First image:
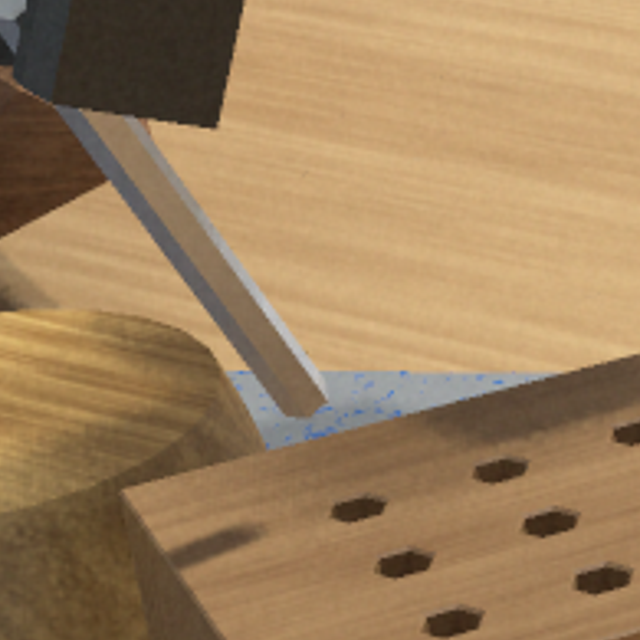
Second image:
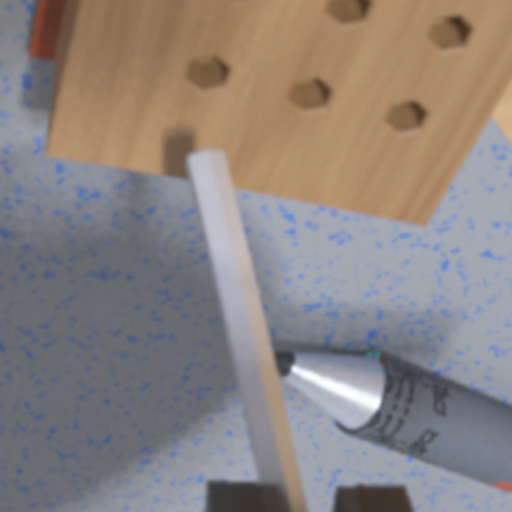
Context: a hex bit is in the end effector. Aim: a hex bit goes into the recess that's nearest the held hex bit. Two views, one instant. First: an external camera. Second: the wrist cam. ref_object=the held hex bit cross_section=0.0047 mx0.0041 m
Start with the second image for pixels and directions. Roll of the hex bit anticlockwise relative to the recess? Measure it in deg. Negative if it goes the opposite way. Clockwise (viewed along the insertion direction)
10.6
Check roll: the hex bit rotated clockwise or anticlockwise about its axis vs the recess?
Anticlockwise
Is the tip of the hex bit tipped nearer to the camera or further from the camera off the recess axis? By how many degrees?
Nearer, 28.5°
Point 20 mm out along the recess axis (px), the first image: (321, 301)
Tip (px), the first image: (306, 400)
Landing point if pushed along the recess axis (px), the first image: (327, 514)
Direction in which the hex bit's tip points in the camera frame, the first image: [0.28, 0.51, 0.81]
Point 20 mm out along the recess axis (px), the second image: (214, 191)
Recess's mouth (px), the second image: (208, 75)
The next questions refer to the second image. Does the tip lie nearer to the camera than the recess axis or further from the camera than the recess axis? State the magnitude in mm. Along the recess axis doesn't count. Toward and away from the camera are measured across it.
Further, 2.6 mm
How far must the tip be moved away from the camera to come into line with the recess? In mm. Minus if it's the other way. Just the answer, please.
-2.6
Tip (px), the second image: (203, 154)
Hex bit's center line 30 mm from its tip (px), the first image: (150, 187)
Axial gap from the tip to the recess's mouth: 11.3 mm
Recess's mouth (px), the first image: (356, 507)
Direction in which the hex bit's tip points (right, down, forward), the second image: [-0.21, -0.97, 0.12]
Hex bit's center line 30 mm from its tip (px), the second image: (265, 414)
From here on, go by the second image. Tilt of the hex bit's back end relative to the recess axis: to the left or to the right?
Right
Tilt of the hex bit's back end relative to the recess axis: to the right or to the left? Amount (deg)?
Right, 10.7°
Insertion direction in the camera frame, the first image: [0.08, 0.87, 0.49]
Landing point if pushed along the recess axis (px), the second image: (201, 92)
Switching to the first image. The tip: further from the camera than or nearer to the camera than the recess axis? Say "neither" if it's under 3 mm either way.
neither
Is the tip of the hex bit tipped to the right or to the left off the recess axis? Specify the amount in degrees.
Right, 17.9°
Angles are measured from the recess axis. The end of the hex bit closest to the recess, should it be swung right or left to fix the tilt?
It should be swung left.
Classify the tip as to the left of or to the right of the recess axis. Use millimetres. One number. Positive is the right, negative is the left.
-2.7
